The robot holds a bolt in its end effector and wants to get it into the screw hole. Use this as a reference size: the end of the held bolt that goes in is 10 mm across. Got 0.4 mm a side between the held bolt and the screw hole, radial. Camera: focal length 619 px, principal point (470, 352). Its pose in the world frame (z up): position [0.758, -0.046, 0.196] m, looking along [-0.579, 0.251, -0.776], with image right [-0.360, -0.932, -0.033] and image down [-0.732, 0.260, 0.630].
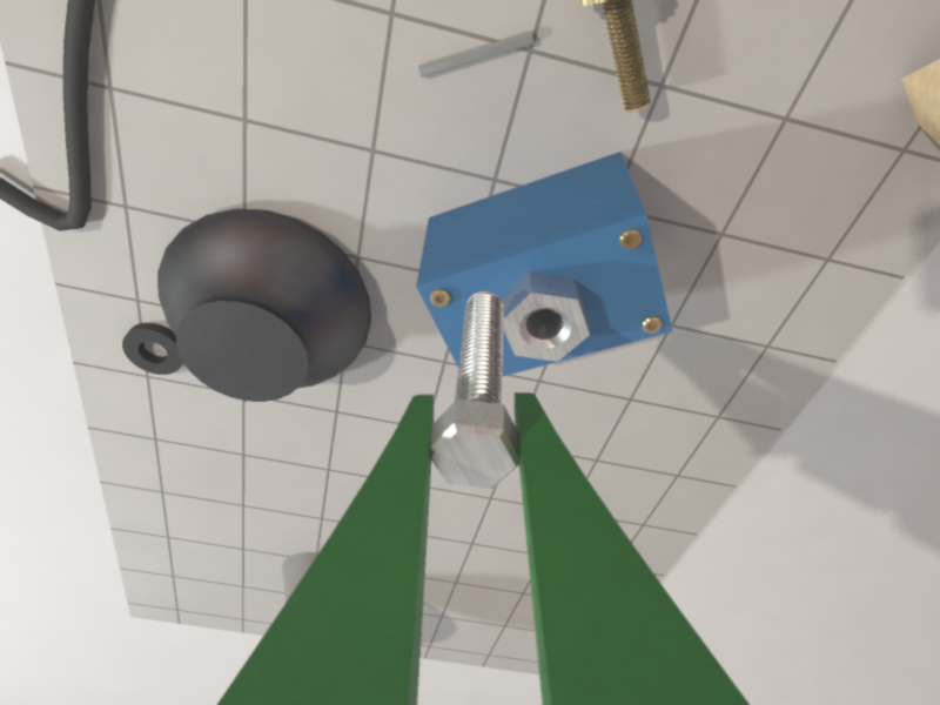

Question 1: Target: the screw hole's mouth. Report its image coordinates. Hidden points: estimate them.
(545, 328)
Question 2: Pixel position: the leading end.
(484, 307)
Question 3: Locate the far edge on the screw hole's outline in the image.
(545, 343)
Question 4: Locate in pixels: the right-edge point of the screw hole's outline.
(564, 327)
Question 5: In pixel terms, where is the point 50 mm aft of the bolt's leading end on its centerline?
(475, 441)
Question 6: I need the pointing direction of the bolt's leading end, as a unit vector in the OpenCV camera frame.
[0.06, -0.58, 0.81]
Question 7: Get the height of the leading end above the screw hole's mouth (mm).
9.5 mm
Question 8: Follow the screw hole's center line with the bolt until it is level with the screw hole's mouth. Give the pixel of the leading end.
(485, 287)
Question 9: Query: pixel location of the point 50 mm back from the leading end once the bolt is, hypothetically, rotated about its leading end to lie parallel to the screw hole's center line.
(481, 453)
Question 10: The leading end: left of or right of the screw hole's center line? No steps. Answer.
Left
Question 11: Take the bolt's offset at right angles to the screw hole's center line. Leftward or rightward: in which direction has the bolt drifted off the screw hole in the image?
Leftward
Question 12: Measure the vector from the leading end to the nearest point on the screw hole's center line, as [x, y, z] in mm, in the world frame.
[-18.9, -11.1, 0.0]
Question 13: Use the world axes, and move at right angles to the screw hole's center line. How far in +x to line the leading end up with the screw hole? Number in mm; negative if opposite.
-18.9
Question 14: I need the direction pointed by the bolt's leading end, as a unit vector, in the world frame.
[-0.07, 0.00, -1.00]
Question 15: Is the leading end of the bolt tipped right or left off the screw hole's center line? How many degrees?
Right, 1°
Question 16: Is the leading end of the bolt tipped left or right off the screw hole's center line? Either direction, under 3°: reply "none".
none
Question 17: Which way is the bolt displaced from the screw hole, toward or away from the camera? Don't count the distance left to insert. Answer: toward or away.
toward
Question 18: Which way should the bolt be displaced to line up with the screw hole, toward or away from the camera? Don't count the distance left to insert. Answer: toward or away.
away
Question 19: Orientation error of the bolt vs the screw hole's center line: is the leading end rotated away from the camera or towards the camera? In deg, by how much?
Away, 4°
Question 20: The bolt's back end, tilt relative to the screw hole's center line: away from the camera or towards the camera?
Towards
